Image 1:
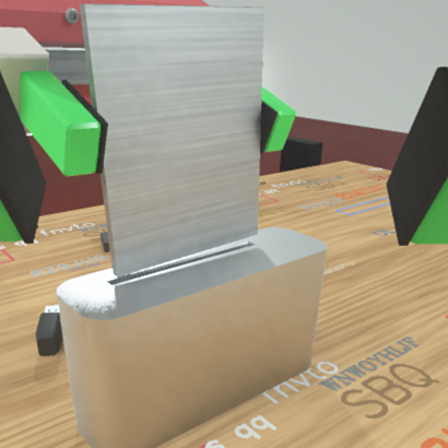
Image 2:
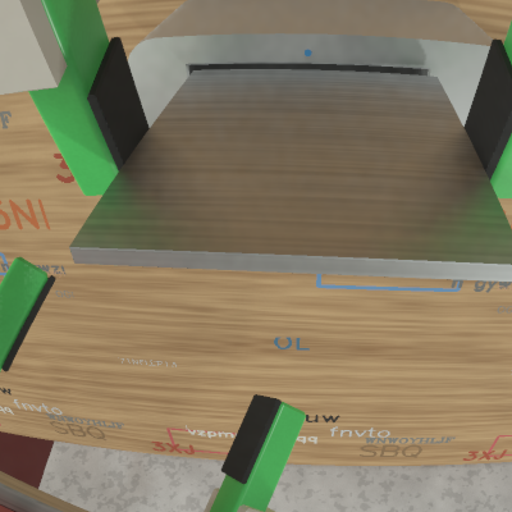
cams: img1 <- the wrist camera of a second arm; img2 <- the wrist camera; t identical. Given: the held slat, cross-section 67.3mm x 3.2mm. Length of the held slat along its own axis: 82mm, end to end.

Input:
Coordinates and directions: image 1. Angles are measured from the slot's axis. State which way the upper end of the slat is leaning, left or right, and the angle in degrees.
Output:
Left, 2 degrees
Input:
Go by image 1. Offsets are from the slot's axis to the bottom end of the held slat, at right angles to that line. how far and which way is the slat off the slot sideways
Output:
2 mm right
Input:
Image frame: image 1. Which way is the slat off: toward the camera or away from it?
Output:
Away from the camera, 1 mm.
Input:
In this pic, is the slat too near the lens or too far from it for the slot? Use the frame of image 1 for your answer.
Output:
Too far
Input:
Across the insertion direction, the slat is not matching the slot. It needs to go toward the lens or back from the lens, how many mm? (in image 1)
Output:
Toward the lens, 1 mm.
